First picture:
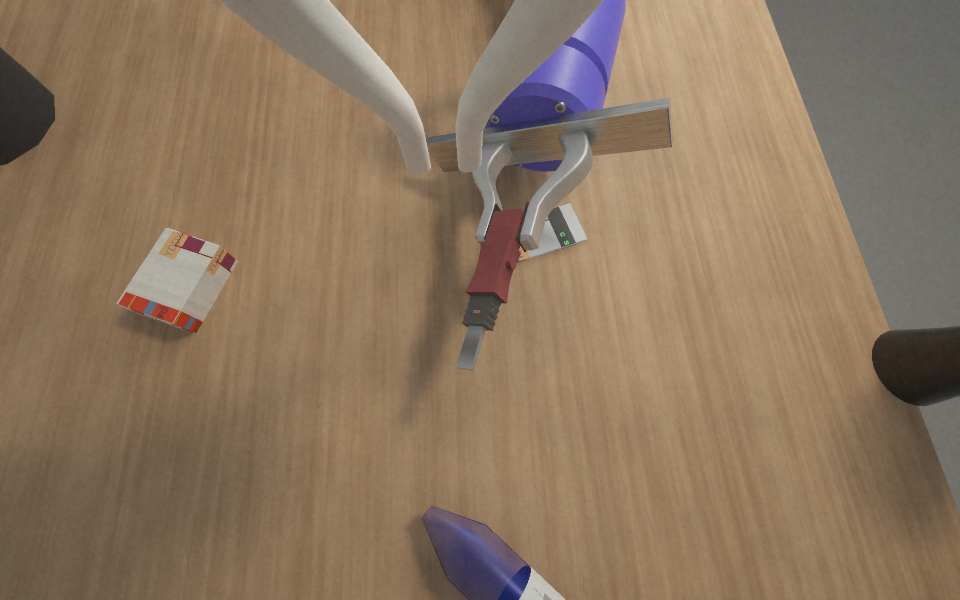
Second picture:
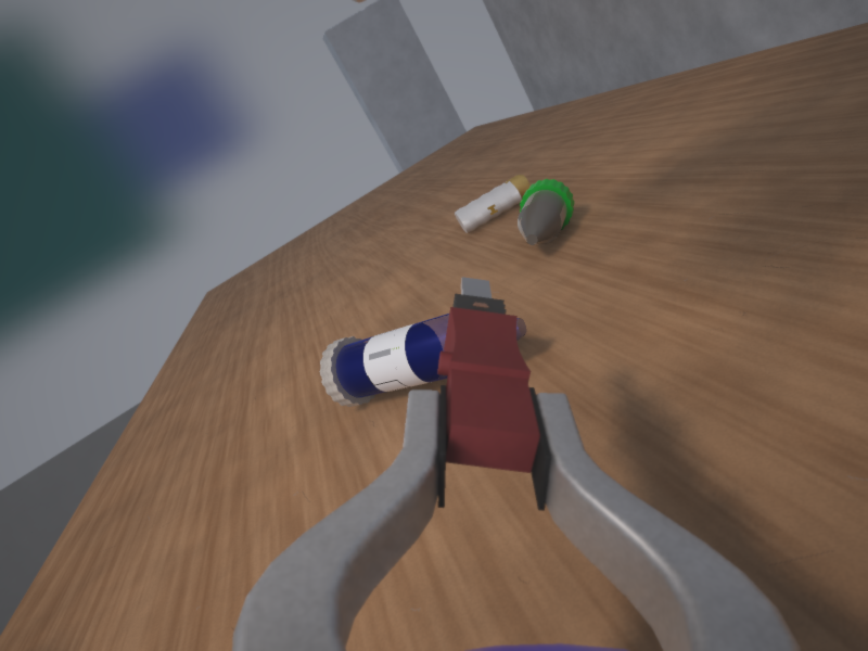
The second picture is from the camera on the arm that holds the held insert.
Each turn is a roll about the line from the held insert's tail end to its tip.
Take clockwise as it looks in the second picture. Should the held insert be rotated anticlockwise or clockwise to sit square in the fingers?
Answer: Anticlockwise
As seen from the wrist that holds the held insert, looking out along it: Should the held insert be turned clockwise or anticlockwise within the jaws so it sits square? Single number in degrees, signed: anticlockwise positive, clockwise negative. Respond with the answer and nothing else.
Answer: 7
